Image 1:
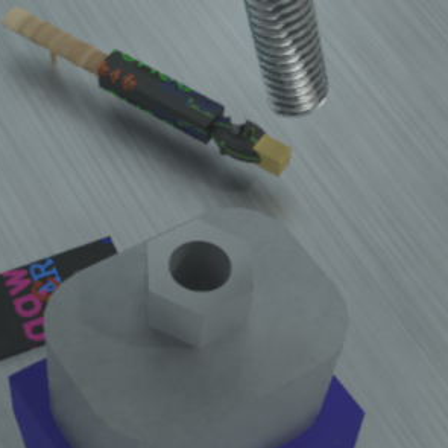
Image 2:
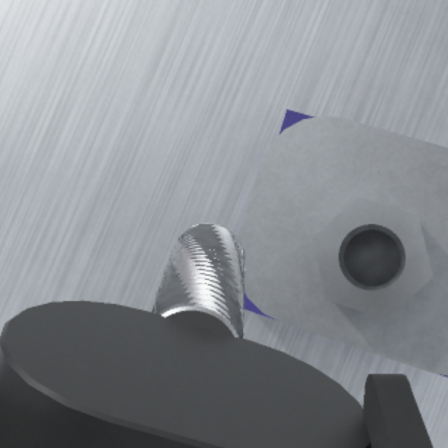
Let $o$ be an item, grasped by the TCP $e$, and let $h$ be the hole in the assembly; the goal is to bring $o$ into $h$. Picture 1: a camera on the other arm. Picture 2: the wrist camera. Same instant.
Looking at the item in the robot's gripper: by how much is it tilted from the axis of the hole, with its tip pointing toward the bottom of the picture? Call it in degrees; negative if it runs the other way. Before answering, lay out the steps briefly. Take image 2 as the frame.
Tip at (208,257)
50 mm back along its center line: (175,439)
If it were straight, that would be at (75,254)
The difference has a component of 187.2 px toward the bottom of the picture
At about 13.66 px/mm, that's 187.2 / 13.66 = 13.7 mm
Its rear end leans asin(13.7 / 50) = 16° that way, so its tip points toward the top of the picture
=> -16
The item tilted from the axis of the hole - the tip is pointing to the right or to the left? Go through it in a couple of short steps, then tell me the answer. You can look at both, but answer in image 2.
Tip at (208,257)
50 mm back along its center line: (175,439)
If it were straight, that would be at (75,254)
The difference has a component of 94.2 px to the right
At about 12.96 px/mm, that's 94.2 / 12.96 = 7.3 mm
Its rear end leans asin(7.3 / 50) = 8° that way, so its tip points to the left
=> left
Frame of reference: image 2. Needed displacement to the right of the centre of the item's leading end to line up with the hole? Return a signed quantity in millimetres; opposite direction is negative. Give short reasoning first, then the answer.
Tip at (208,257), hole at (371,257)
Gap along the axis ≈ 21.8 mm
Pushed straight in, it lands at (235,257)
Its miss has a component of 136.4 px to the left
Scale that way ≈ 6.27 px/mm
Offset = 136.4 / 6.27 = 21.8 mm
=> 21.8
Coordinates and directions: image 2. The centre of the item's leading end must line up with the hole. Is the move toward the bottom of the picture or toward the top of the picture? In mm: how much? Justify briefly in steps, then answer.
Tip at (208,257), hole at (371,257)
Gap along the axis ≈ 21.8 mm
Pushed straight in, it lands at (235,257)
Its miss has a component of 0.1 px toward the bottom of the picture
Scale that way ≈ 6.31 px/mm
Offset = 0.1 / 6.31 = 0.0 mm
=> 0.0 mm
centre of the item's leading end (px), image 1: (298,97)
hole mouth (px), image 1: (200,266)
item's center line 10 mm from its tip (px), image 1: (288,45)
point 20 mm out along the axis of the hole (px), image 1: (210,184)
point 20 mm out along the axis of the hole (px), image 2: (371,256)
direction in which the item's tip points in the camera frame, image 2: [-0.01, -0.15, 0.99]
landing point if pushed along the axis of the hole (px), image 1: (278,190)
